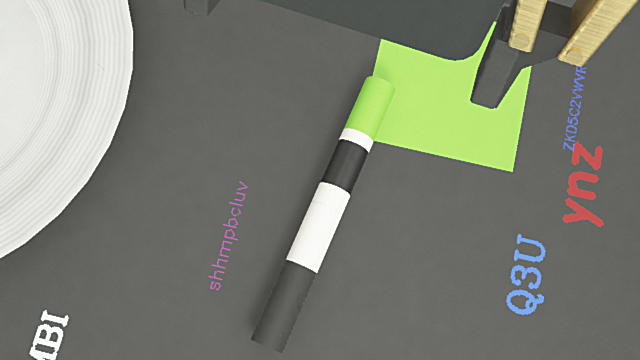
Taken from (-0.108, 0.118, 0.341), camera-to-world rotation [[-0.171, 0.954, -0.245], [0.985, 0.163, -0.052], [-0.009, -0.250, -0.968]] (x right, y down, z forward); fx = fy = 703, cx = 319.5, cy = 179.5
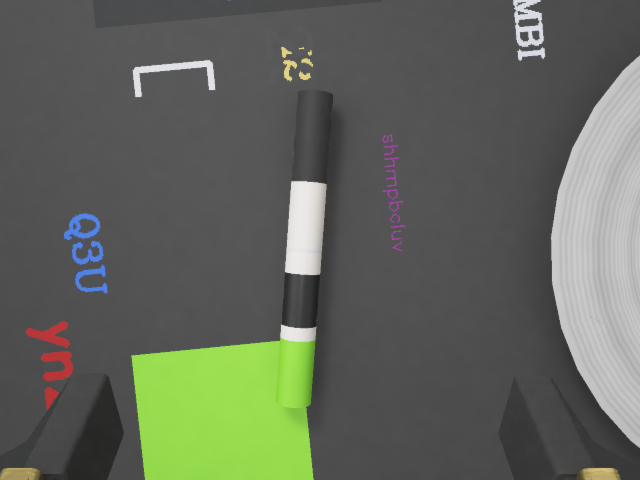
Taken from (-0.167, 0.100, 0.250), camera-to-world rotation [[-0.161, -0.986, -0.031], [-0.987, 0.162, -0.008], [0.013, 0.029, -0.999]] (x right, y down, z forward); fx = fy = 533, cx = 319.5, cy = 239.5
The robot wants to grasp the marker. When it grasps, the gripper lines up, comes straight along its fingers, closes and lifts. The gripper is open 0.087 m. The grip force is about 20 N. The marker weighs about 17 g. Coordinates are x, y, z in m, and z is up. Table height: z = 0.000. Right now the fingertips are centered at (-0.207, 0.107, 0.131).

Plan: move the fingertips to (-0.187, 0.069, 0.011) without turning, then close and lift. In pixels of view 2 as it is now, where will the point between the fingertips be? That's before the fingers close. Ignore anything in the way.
(389, 256)

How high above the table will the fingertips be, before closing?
0.011 m

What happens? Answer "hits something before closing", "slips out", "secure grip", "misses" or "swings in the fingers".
hits something before closing
